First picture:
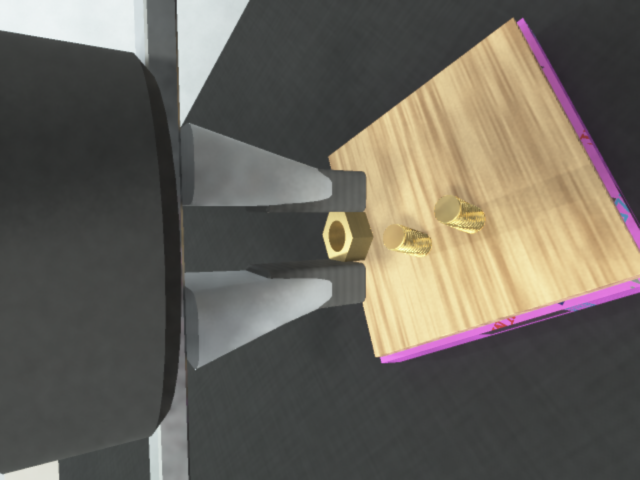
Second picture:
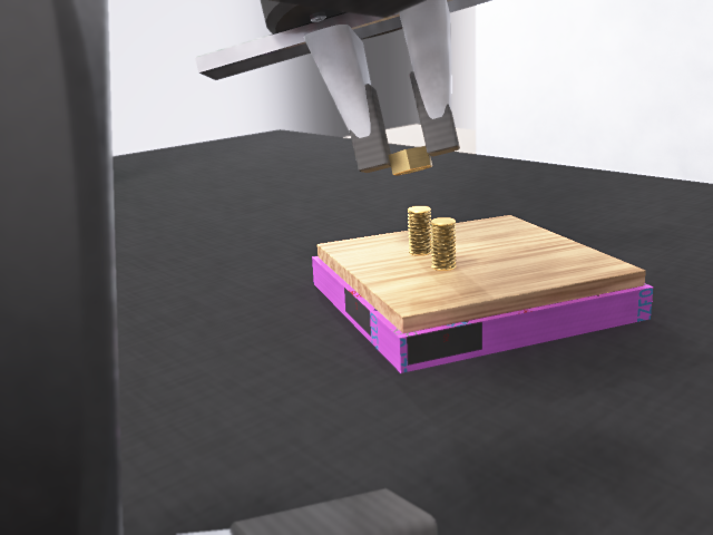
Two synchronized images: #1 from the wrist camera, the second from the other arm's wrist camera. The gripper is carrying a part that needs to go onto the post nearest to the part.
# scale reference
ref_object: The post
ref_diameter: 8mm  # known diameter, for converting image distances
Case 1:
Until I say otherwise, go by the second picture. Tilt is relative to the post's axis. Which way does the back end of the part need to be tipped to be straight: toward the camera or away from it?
The back end needs to be tipped toward the camera.
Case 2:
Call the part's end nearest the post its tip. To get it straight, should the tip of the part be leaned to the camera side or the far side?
Lean it 15° to the far side.
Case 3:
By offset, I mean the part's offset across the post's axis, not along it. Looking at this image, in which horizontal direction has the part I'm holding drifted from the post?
To the left.
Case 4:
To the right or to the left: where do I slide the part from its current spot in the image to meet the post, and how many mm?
To the right, 1.7 mm
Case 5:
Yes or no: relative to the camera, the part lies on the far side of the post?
Yes
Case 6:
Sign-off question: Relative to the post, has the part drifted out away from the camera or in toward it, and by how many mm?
Out away from the camera, 2.9 mm
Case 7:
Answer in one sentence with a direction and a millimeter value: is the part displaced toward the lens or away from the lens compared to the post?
It is displaced 2.9 mm away from the lens.
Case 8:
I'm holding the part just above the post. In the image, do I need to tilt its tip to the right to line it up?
No
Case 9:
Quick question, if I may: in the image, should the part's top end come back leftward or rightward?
It should come back 11° rightward.
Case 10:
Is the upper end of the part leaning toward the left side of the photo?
Yes
